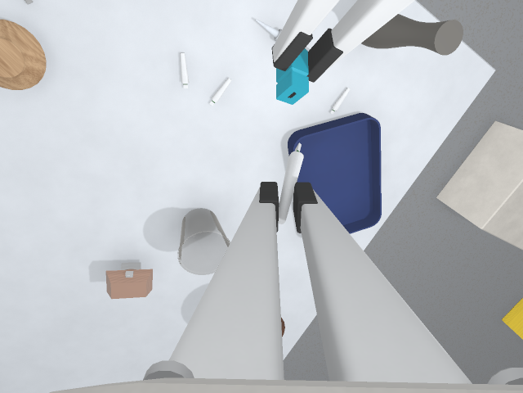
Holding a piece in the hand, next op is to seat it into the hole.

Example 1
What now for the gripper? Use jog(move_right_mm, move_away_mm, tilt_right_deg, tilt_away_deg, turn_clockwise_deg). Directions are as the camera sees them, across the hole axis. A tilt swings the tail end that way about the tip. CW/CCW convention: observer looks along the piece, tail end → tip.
jog(-2.5, 3.8, 11, 17, 16)
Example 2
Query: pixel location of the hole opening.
(292, 95)
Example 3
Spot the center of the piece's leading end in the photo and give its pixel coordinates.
(298, 146)
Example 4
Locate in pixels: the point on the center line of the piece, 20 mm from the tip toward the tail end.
(289, 183)
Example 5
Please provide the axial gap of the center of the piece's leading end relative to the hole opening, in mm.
27.6
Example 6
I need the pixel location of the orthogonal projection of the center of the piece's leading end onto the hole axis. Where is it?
(292, 150)
